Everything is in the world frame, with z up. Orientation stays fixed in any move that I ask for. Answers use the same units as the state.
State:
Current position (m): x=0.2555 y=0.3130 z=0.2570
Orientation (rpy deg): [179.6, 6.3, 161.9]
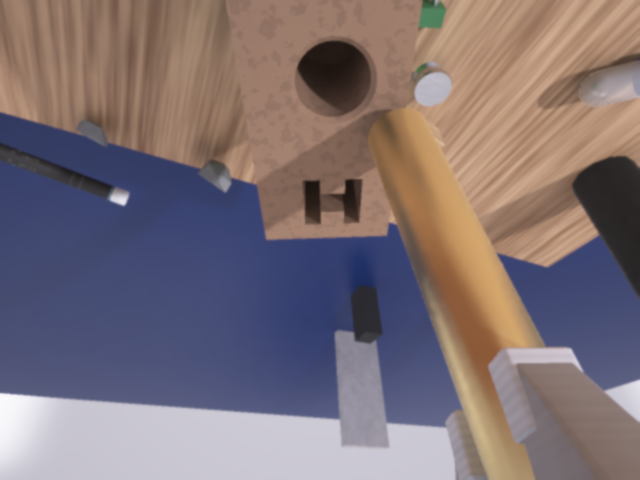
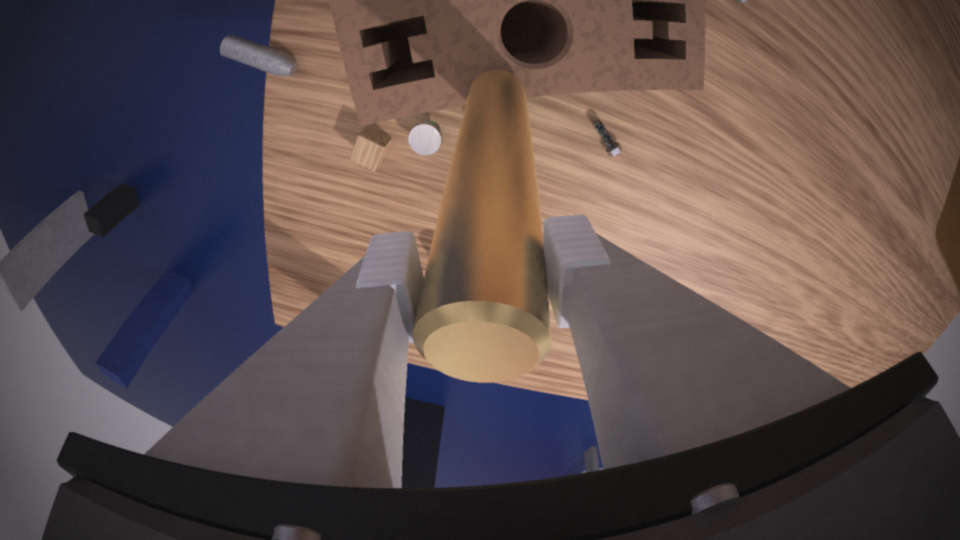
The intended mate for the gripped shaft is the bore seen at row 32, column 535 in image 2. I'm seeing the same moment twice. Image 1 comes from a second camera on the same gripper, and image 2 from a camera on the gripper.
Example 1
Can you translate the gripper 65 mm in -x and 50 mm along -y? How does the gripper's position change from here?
x=-0.0650 y=-0.0500 z=0.0000
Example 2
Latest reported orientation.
[179.6, 6.3, 161.9]
